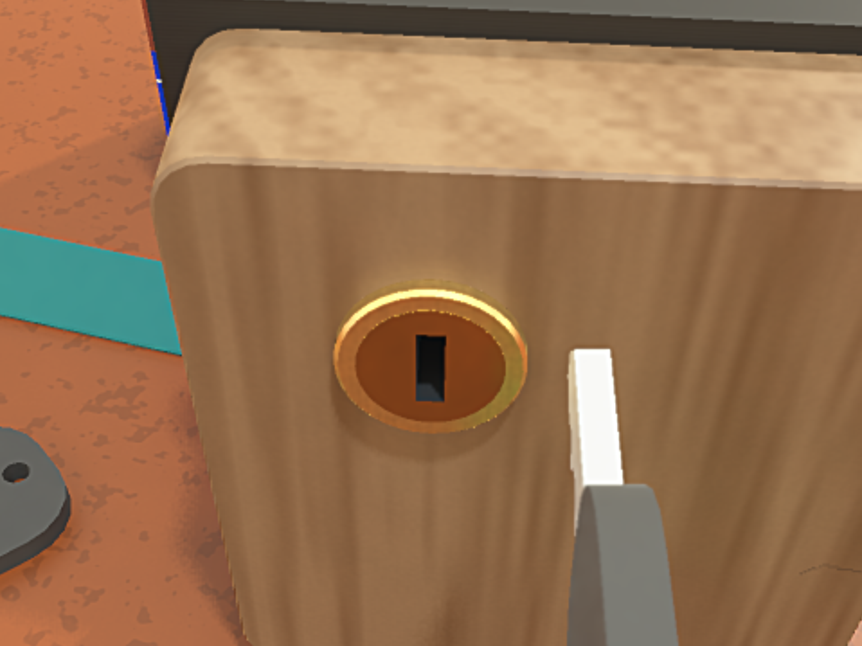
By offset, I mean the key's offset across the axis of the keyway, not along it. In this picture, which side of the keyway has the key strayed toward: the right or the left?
It has strayed toward the right.
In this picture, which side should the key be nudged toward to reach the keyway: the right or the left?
It should be nudged toward the left.
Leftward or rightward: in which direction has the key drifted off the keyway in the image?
Rightward
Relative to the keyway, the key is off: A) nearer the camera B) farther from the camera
A
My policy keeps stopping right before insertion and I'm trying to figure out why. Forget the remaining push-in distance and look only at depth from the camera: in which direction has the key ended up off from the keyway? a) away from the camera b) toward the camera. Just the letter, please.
b
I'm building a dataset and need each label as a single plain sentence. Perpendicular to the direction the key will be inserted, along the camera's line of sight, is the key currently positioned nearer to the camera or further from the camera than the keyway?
It is positioned nearer to the camera.
